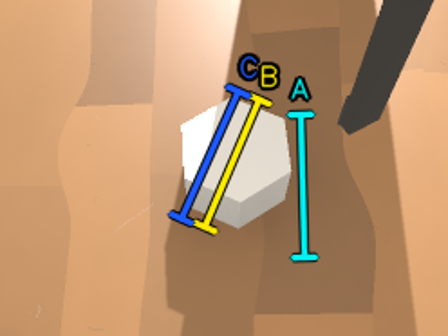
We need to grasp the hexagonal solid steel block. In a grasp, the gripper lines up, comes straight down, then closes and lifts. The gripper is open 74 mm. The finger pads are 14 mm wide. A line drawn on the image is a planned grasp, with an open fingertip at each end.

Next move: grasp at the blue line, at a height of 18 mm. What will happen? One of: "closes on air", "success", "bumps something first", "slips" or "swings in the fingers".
success
